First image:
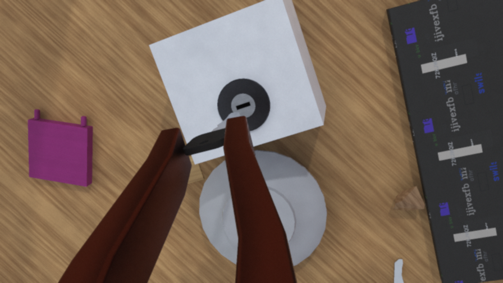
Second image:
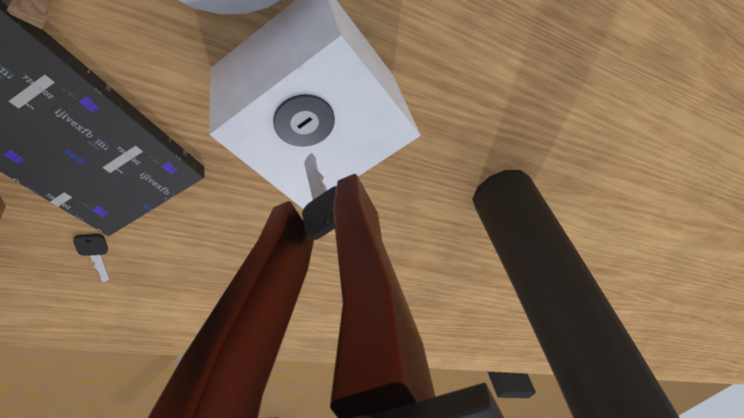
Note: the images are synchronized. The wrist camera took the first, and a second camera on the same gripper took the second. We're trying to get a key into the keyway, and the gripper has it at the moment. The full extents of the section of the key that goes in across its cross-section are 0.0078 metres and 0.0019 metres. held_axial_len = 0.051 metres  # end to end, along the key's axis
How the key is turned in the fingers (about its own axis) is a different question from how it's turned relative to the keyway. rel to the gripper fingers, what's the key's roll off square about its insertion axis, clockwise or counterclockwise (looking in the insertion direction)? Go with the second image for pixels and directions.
counterclockwise
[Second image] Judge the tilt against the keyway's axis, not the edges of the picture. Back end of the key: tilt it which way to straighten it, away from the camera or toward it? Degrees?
Away from the camera, 5.7°
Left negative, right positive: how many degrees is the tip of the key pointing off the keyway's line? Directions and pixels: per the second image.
-1.6°
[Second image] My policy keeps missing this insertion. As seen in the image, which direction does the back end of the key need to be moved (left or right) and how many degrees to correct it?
Left, 1.6 degrees
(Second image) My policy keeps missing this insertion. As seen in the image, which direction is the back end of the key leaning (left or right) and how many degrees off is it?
Right, 1.6 degrees
